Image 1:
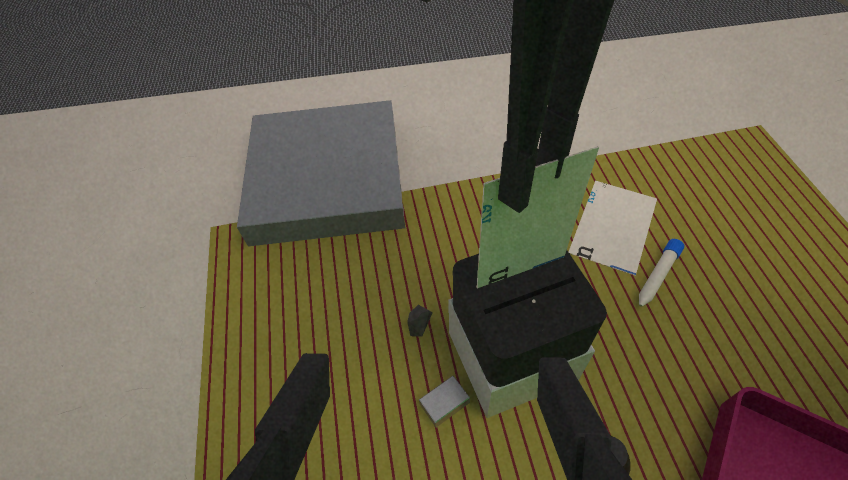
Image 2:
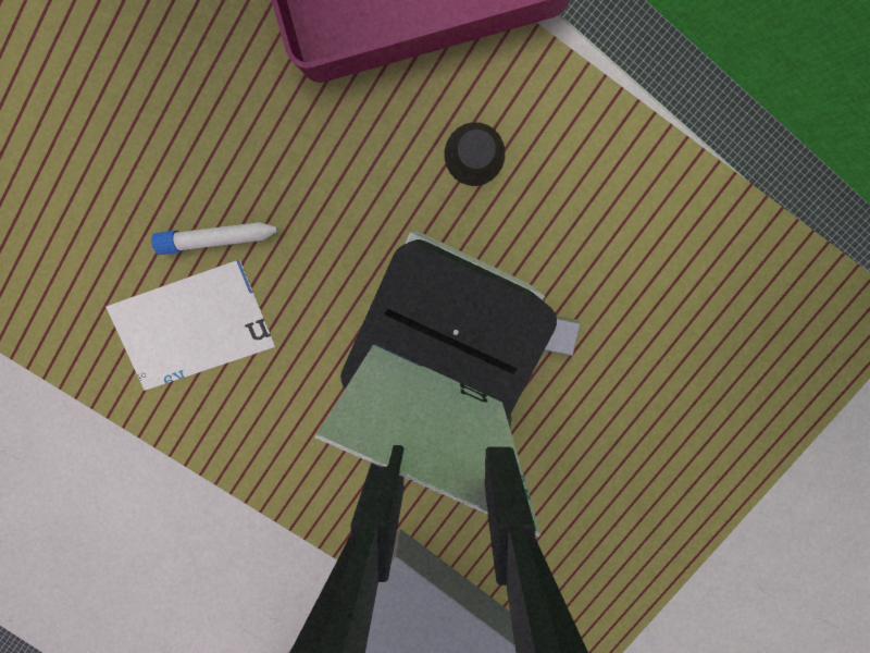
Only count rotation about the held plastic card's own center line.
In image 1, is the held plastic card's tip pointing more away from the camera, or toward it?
Away
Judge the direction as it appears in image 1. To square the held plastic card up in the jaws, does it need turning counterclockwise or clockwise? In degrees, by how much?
25° counterclockwise
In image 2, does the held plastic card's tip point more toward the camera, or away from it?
Away
